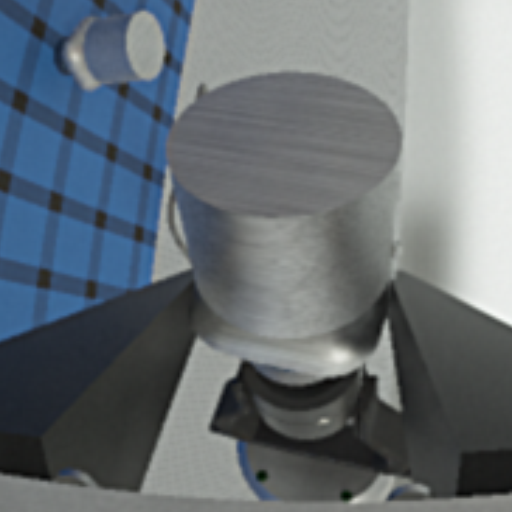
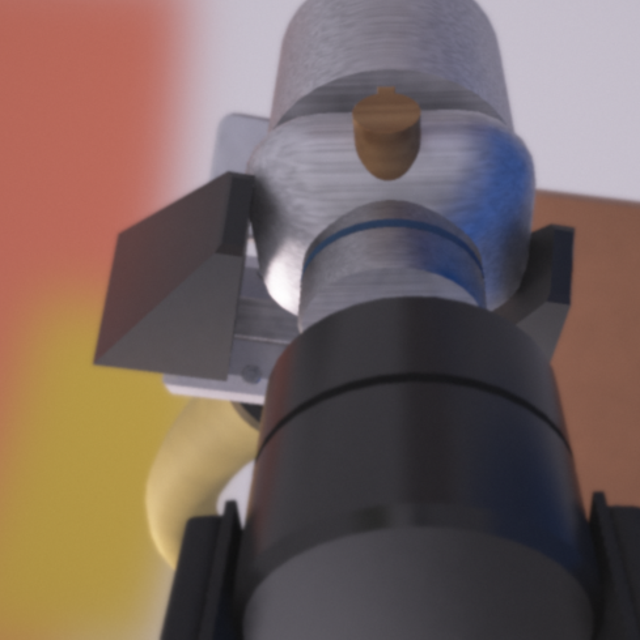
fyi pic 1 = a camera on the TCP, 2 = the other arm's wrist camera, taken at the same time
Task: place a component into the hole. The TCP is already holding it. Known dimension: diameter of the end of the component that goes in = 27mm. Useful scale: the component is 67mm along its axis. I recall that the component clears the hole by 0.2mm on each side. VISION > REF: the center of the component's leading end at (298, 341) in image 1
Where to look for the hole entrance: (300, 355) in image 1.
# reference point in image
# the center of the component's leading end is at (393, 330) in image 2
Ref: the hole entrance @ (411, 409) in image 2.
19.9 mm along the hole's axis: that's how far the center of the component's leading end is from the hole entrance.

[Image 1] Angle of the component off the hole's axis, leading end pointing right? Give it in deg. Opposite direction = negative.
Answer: -4
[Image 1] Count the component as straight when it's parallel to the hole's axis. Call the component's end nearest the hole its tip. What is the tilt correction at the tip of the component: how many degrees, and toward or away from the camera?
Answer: 8° away from the camera
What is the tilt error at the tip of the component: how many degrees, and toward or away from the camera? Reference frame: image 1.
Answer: 8° toward the camera
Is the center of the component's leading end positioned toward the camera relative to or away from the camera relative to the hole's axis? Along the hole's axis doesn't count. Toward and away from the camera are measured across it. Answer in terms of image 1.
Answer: Toward
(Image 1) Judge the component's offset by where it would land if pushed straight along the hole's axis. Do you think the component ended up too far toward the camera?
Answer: Yes
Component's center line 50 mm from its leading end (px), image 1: (287, 201)
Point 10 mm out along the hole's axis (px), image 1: (297, 340)
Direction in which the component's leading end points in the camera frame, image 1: [0.00, 0.74, 0.67]
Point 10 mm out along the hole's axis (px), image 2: (410, 352)
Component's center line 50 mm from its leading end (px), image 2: (390, 120)
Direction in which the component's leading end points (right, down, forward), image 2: [0.01, 0.70, -0.71]
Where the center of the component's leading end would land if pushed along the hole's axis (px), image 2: (393, 437)
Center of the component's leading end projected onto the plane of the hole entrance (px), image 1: (304, 371)
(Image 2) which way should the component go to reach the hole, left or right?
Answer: right
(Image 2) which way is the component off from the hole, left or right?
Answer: left
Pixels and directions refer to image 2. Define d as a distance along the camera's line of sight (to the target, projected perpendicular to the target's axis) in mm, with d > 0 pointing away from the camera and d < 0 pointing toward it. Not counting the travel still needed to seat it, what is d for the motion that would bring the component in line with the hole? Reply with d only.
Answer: -4.8
